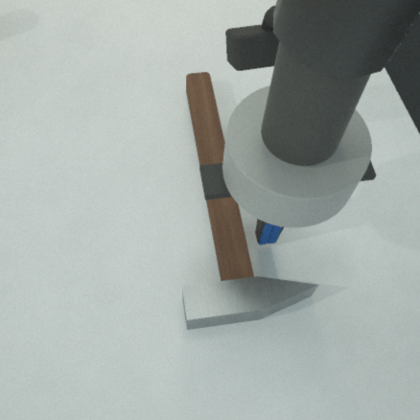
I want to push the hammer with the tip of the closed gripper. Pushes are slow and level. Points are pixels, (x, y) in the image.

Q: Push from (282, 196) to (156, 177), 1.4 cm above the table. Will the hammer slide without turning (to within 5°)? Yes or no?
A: No
